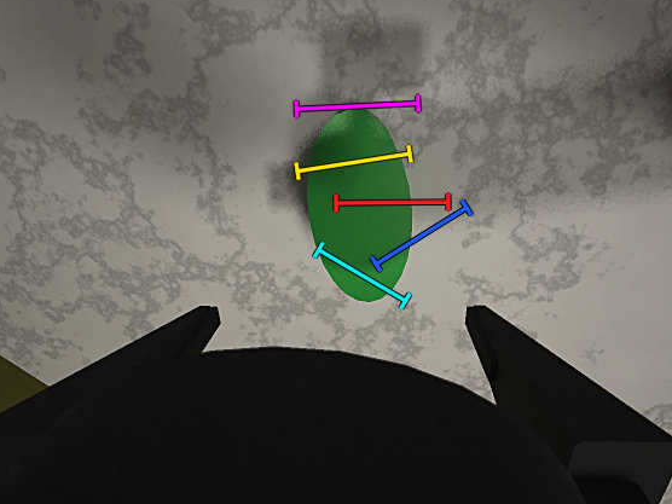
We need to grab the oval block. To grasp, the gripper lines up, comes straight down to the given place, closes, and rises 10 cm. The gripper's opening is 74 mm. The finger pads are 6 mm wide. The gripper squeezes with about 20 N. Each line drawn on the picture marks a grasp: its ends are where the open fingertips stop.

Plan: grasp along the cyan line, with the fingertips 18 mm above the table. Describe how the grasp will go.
A finger catches its edge, and pushes it aside.
